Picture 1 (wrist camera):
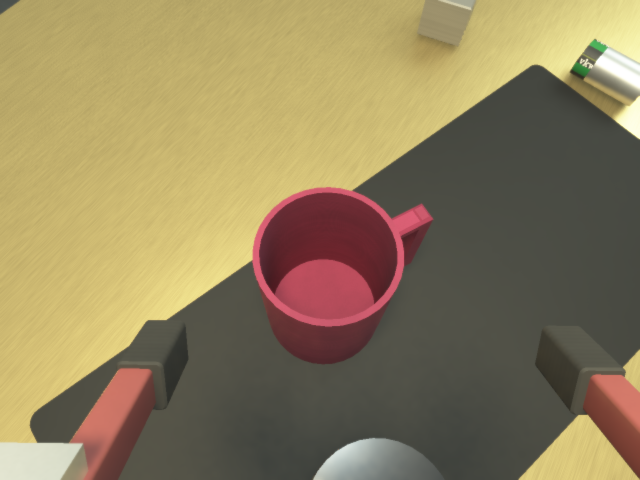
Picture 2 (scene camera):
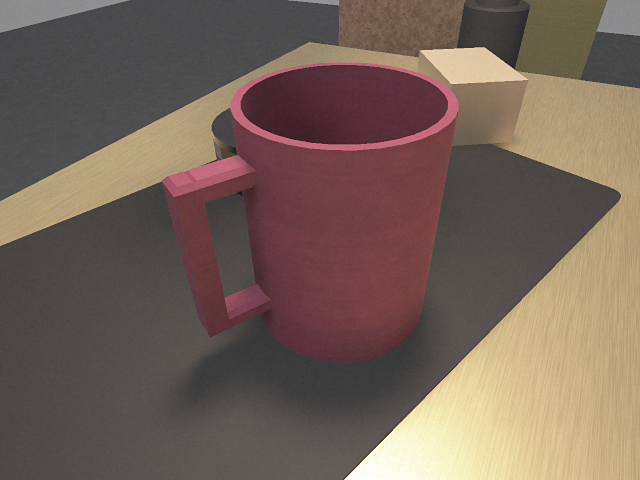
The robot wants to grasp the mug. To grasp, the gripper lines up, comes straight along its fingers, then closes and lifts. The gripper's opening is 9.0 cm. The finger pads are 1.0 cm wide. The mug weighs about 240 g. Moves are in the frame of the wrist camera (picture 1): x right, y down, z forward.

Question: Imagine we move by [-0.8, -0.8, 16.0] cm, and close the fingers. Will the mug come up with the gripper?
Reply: Yes.

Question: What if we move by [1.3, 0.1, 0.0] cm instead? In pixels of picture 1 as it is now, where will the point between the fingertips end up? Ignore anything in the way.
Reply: [412, 348]

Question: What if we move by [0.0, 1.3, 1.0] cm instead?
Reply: [360, 382]
